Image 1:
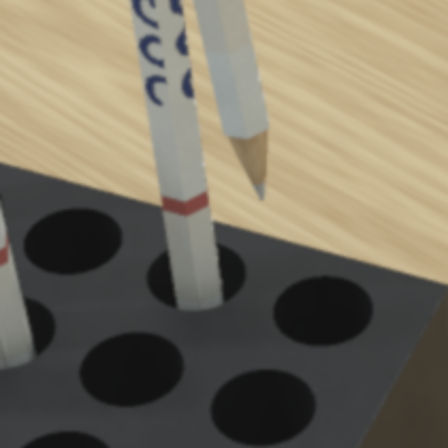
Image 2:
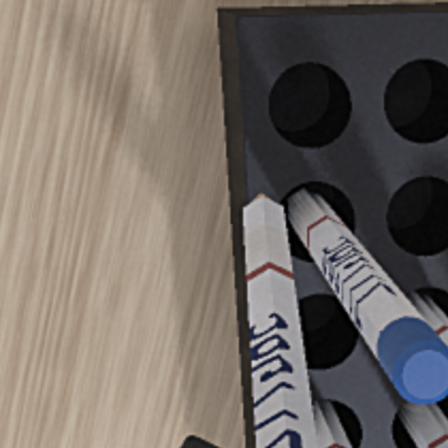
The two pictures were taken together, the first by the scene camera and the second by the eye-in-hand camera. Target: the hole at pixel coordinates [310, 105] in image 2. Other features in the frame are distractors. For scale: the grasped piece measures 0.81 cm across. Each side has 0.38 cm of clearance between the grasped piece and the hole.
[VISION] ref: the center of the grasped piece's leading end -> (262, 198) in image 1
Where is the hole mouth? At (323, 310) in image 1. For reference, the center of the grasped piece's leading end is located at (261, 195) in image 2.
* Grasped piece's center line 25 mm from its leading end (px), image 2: (265, 239)
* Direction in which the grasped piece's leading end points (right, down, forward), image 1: [0.07, 0.74, 0.67]
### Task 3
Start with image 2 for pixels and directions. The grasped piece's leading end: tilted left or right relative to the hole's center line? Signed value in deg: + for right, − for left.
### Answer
3.7
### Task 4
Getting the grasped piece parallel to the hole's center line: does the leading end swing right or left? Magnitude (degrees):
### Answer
3.7 degrees left
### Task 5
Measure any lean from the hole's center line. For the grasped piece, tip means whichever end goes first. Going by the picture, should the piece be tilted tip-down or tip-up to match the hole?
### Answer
tip-down
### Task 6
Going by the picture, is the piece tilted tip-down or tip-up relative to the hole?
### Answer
tip-up
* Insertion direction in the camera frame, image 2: [-0.19, -0.34, 0.92]
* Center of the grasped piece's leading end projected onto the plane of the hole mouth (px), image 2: (256, 187)
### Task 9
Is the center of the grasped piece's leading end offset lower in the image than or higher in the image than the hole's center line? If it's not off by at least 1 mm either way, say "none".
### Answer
Lower
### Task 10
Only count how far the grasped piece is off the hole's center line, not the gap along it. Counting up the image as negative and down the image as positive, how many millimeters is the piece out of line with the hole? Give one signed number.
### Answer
+14.8 mm
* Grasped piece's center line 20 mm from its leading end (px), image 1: (238, 90)
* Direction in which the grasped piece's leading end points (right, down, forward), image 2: [-0.12, -0.48, 0.87]
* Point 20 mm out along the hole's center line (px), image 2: (324, 116)
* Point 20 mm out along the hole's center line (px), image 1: (315, 215)
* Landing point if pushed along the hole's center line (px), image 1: (267, 242)
